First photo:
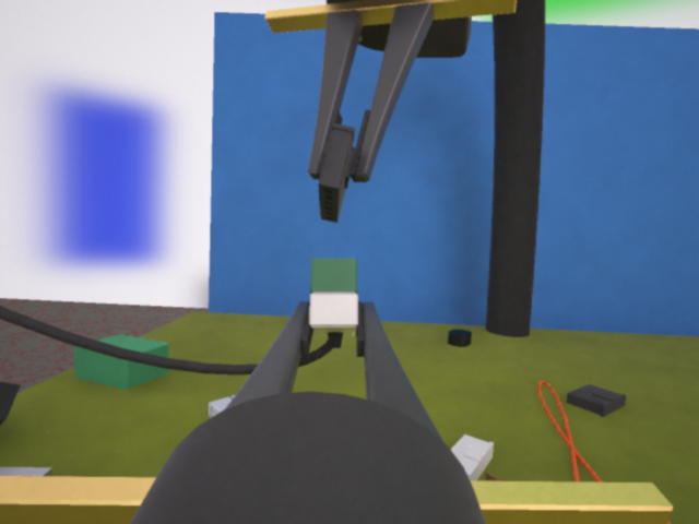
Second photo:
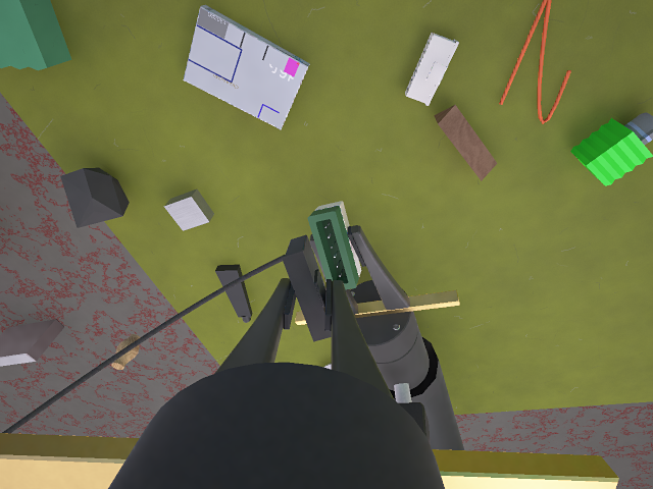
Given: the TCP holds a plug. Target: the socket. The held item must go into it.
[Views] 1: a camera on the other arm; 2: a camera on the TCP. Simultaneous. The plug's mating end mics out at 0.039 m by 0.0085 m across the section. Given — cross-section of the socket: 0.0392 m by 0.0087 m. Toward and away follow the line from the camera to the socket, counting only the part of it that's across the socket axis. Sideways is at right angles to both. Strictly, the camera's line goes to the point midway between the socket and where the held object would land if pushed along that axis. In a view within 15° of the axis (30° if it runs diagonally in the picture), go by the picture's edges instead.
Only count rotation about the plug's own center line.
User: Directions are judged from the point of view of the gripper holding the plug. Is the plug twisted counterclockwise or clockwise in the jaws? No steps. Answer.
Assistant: counterclockwise
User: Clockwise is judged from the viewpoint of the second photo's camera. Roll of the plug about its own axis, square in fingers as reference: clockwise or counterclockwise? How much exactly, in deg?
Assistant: counterclockwise, 20 deg
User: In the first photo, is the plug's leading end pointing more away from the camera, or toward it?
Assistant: toward
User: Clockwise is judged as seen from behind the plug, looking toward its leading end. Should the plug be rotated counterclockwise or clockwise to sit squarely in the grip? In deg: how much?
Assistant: clockwise, 20 deg
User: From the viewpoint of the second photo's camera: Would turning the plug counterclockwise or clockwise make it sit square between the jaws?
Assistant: clockwise
